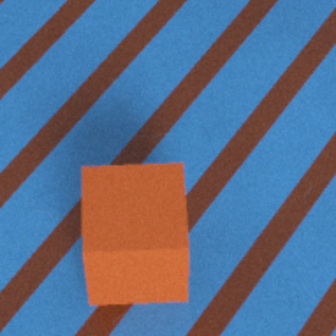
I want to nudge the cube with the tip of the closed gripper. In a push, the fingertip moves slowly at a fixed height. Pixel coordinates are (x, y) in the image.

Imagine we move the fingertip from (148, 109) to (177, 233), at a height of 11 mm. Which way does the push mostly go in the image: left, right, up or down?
down

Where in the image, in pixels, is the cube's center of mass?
(135, 235)

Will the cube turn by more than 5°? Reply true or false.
true
